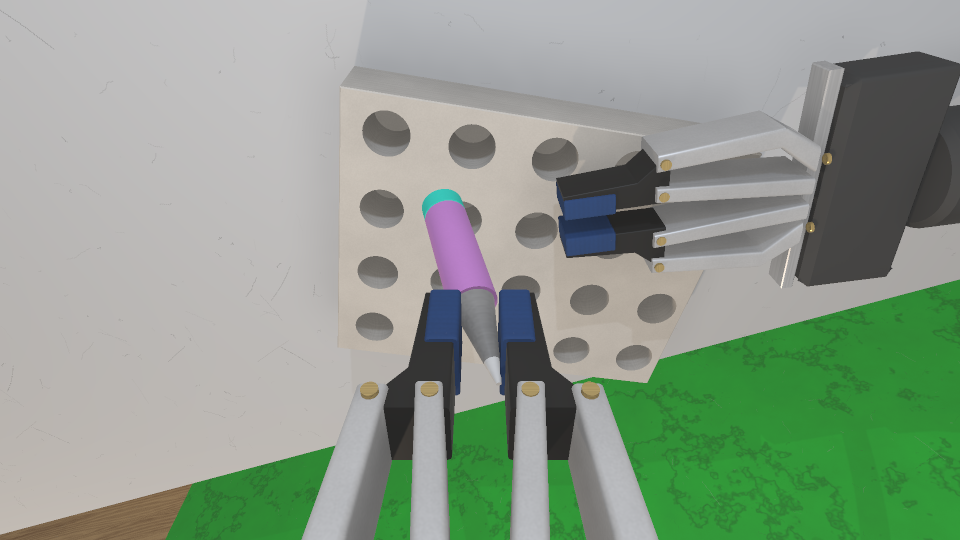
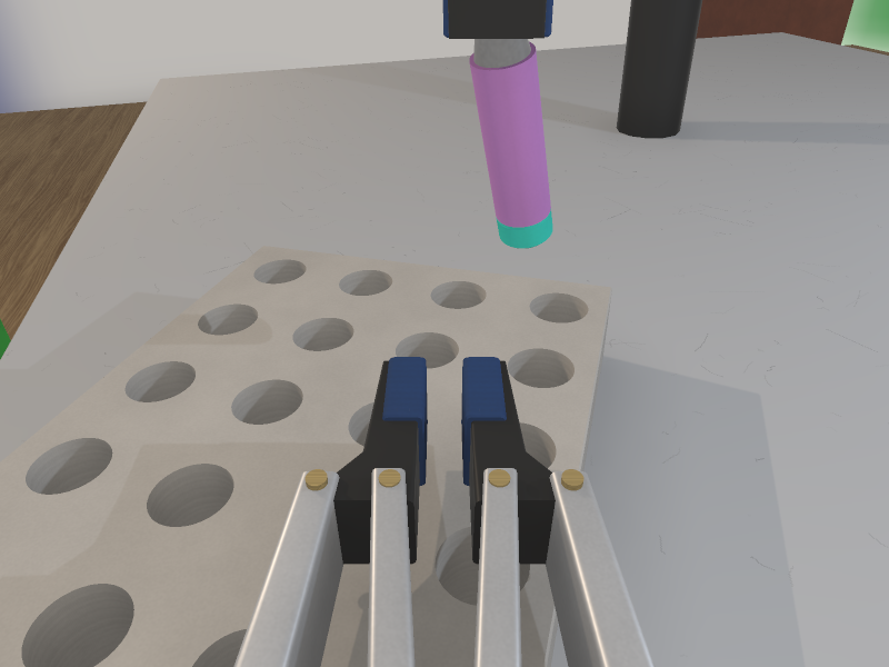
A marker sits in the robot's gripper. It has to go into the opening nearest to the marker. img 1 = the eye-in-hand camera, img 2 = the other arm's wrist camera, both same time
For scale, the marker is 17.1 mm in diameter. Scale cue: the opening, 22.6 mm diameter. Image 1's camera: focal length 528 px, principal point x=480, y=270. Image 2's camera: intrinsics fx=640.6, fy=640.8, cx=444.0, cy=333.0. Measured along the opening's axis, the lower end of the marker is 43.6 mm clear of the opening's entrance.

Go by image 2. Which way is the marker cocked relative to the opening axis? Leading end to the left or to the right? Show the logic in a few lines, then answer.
Leading end at x=526, y=233
50 mm back along its center line: x=506, y=83
If it were straight, that would be at x=534, y=66
The difference has a component of 25.8 px to the left
At about 3.72 px/mm, that's 25.8 / 3.72 = 6.9 mm
Its tail end leans asin(6.9 / 50) = 8° that way, so its leading end points to the right
Answer: right
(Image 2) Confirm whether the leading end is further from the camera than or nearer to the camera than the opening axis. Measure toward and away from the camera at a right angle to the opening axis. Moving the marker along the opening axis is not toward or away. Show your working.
Image 2: leading end at x=526, y=233, opening at x=540, y=367
Image 1: leading end at x=441, y=204, opening at x=472, y=147
Let g be the gap along the axis, d the offset away from image 2's camera, and s the offset to the right in image 2
s ≈ -7.4 mm
In image 2 it looks 42.3 mm out along the axis: 0.81 g + 0.59 d + 0.01 s = 42.3
In image 1 it looks -11.9 mm across the axis (right is positive): -1.0 d - 0.03 s = -11.9
Solving: g = 43.5 mm, d = 12.1 mm
Answer: further
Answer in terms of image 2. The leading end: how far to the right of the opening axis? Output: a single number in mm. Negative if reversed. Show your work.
Leading end at x=526, y=233, opening at x=540, y=367
Gap along the axis ≈ 43.6 mm
Pushed straight in, it lands at x=520, y=345
Its miss has a component of 21.5 px to the left
Scale that way ≈ 2.9 px/mm
Offset = 21.5 / 2.9 = 7.4 mm
Answer: -7.4
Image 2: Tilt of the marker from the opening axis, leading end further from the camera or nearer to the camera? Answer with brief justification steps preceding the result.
If it were straight, the marker would be seen about 66° from end-on
It's seen about 52° from end-on
Its tail end leans 66 - 52 = 14° nearer to the camera, so its leading end points further from the camera
Answer: further
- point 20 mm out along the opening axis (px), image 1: x=471, y=164
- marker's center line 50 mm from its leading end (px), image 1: x=468, y=288
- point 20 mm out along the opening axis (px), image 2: x=544, y=317
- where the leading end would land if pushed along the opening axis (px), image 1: x=447, y=161
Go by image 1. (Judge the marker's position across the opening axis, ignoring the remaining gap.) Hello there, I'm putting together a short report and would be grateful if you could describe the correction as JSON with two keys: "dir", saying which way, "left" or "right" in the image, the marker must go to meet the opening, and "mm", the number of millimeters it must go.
{"dir": "right", "mm": 11.4}
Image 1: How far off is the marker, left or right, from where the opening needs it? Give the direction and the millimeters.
11.4 mm left
